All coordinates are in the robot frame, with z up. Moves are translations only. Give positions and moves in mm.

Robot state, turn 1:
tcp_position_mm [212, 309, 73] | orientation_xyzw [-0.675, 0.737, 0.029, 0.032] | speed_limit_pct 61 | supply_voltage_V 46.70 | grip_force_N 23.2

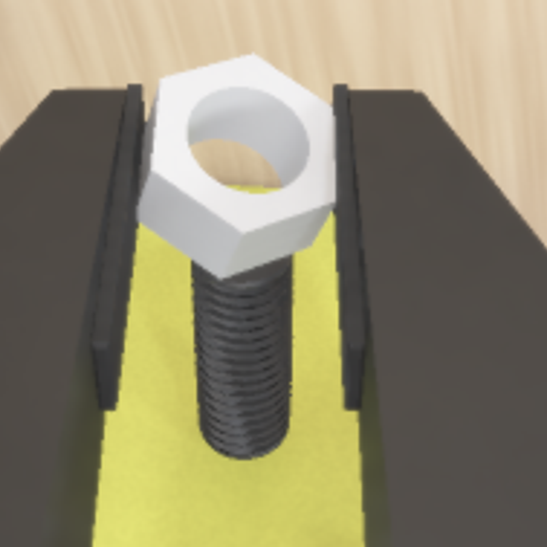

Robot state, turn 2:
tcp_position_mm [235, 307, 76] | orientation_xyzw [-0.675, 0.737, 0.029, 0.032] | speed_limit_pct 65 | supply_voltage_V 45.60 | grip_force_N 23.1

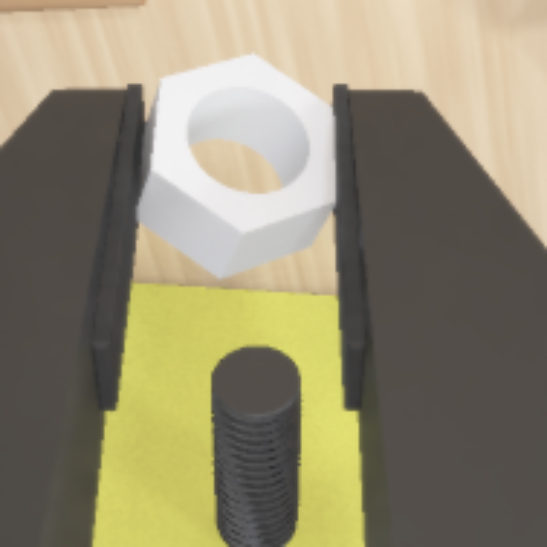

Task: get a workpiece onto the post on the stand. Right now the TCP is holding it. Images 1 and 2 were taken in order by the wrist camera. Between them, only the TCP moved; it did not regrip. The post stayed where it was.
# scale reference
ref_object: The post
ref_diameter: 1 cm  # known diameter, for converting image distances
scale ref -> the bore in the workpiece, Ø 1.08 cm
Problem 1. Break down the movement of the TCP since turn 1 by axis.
[23, -2, 3]
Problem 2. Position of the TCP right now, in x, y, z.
[235, 307, 76]
